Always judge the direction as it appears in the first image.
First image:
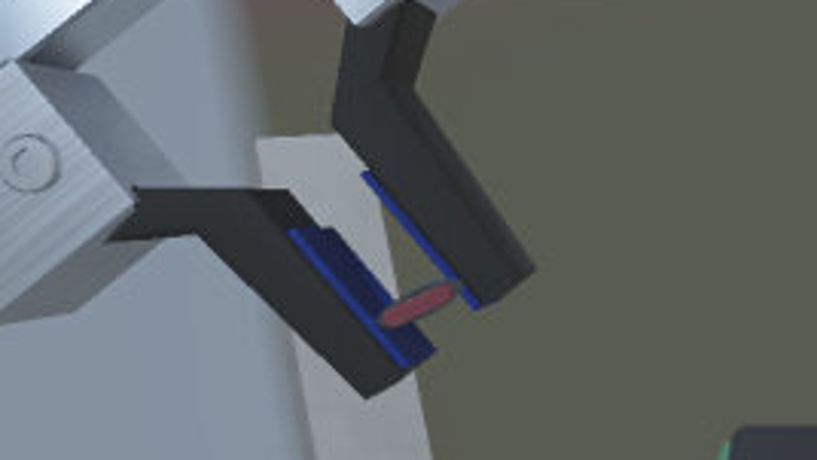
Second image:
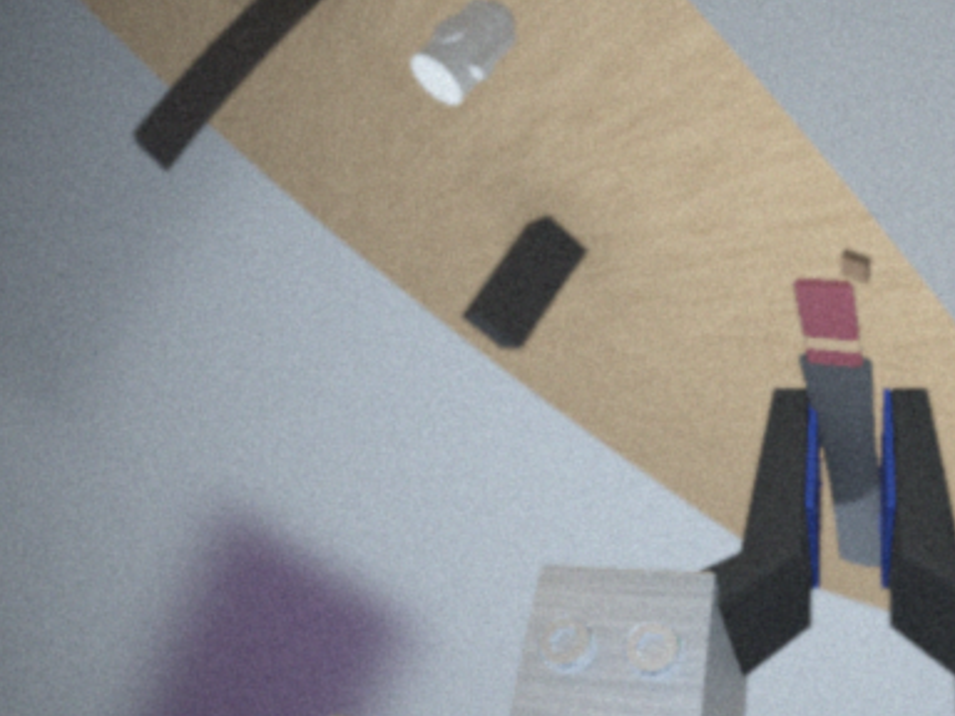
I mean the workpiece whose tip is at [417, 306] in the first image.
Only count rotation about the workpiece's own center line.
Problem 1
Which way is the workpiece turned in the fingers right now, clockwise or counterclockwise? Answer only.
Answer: clockwise
